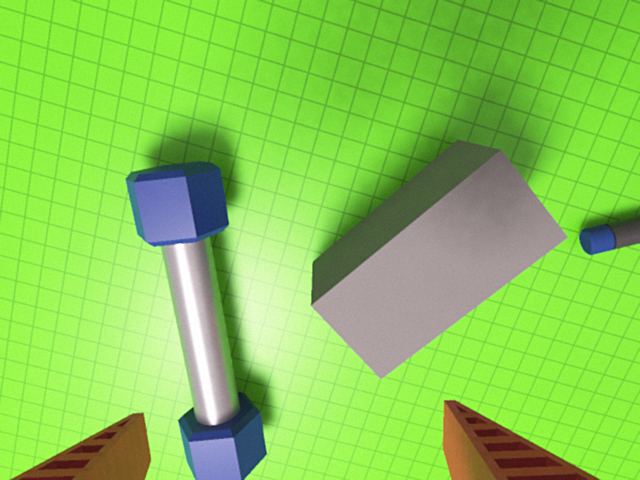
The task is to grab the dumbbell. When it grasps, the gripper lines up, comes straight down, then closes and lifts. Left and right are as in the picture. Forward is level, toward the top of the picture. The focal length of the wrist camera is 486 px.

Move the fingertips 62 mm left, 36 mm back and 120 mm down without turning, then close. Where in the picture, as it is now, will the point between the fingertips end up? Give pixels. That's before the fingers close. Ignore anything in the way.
(189, 342)

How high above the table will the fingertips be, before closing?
19 mm

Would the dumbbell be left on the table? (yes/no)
no
